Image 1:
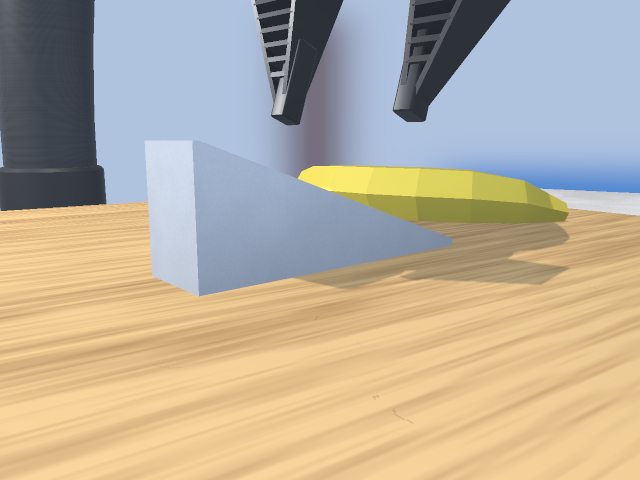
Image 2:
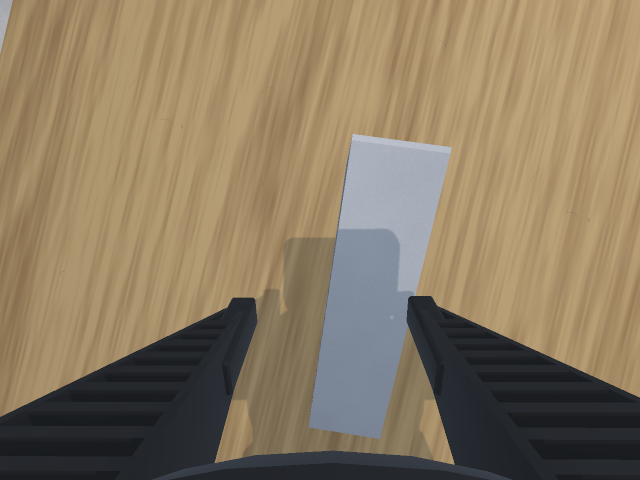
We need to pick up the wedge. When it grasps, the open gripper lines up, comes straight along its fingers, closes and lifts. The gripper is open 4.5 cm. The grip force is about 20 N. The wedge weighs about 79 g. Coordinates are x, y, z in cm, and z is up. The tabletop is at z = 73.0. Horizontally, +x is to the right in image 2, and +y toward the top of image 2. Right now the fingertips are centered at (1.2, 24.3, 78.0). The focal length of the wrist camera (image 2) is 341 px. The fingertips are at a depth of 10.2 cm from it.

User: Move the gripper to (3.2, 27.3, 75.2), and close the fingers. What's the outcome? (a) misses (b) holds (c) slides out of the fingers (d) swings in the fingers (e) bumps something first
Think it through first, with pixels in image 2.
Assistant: Open fingertips: (322, 216) and (441, 214)
Their height above the table: 2.2 cm
Way in: clear.
The fingers overlap it by 1.4 cm from their tips.
Width at the pads: 3.3 cm
Once gripped, the pads press on it about 10° from head-on.
Weight: about 79 g
Center of mass: (372, 263)
The pads can hold that.
Answer: b

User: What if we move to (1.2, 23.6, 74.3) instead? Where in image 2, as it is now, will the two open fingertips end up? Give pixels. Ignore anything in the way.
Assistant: (276, 308) and (386, 307)

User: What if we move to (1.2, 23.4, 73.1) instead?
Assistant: (280, 307) and (381, 306)

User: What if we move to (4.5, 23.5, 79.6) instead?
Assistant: (370, 353) and (552, 352)

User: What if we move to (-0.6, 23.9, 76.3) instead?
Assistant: (217, 310) and (344, 309)

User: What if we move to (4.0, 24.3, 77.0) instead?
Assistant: (347, 304) and (486, 303)

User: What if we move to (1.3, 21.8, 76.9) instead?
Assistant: (266, 378) and (402, 377)

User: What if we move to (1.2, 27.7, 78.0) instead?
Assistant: (256, 196) and (406, 193)
